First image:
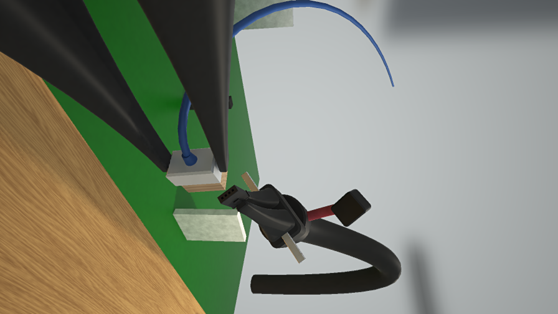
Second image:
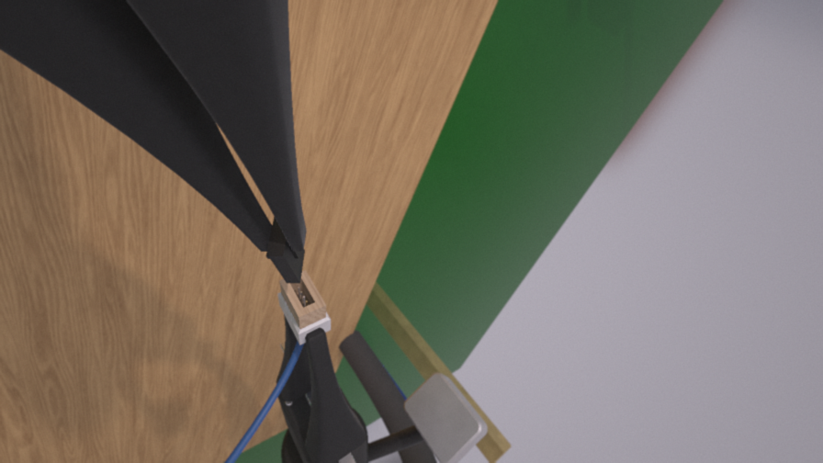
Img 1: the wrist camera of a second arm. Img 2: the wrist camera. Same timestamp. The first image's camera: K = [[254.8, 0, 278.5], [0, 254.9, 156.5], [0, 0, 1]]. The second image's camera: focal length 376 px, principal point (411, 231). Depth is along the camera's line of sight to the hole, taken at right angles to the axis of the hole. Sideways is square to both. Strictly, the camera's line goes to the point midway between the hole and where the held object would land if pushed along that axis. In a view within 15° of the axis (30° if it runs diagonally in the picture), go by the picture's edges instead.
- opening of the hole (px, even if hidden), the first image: (208, 181)
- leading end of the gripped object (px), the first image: (227, 194)
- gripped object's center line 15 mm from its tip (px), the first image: (235, 197)
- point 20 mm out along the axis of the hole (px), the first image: (219, 194)
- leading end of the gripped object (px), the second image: (296, 267)
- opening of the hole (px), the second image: (302, 292)
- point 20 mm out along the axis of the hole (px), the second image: (300, 266)
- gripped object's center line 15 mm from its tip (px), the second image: (286, 249)
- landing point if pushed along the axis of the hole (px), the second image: (299, 300)
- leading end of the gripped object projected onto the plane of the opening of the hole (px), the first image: (214, 176)

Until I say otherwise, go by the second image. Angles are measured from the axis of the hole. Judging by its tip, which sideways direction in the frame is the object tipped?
Right

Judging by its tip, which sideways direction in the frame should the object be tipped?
Left

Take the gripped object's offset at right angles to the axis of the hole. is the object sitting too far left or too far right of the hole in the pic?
too far left

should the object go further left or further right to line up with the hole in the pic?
further right

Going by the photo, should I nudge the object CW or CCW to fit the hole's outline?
Nudge it 32.5° CCW.

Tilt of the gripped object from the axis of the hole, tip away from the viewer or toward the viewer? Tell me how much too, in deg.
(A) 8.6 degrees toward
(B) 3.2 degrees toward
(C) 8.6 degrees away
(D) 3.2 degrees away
C

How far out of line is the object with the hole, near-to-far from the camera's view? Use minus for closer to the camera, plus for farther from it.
-4.1 mm

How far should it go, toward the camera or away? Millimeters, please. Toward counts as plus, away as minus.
-4.1 mm
